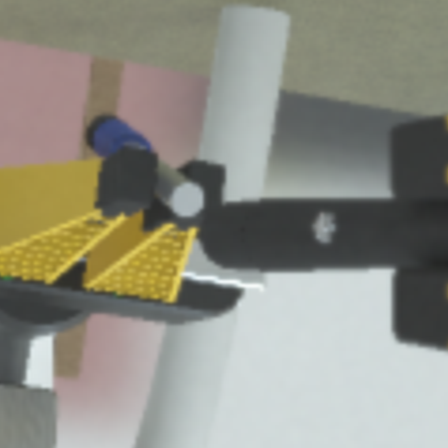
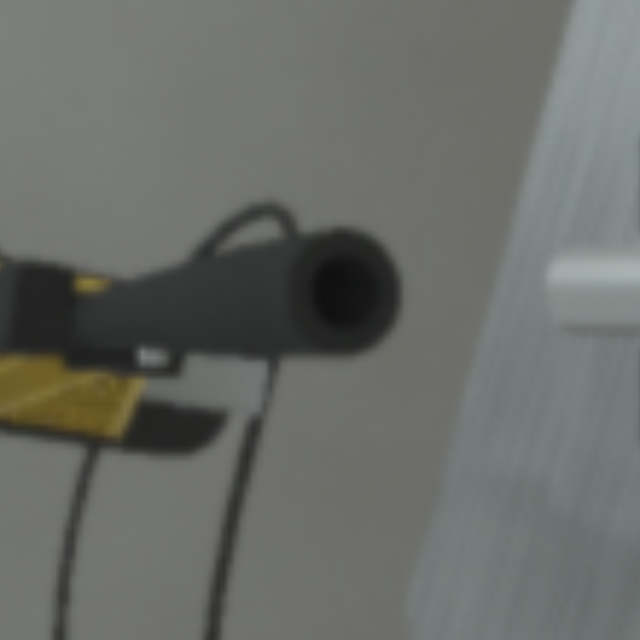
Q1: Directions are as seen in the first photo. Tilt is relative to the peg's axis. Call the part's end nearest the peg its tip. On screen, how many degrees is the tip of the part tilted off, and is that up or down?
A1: 15°, down
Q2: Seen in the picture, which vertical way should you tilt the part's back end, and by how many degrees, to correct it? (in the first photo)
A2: Down, 15°
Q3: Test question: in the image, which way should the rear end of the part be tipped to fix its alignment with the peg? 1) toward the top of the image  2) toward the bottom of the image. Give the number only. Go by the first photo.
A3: 2
